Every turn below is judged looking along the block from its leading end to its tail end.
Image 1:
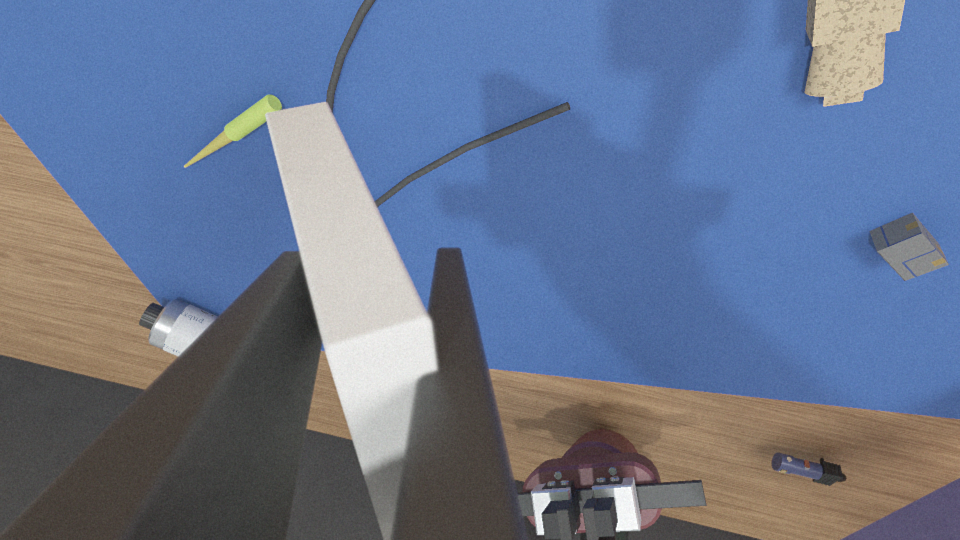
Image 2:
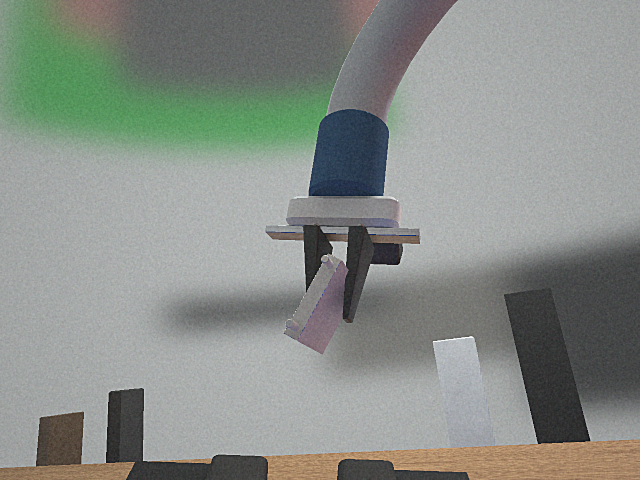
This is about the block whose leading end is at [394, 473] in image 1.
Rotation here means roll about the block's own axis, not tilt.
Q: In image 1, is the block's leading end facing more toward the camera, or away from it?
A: away
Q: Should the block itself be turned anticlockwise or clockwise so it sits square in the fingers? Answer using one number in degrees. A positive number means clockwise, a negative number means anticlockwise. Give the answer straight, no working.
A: -22
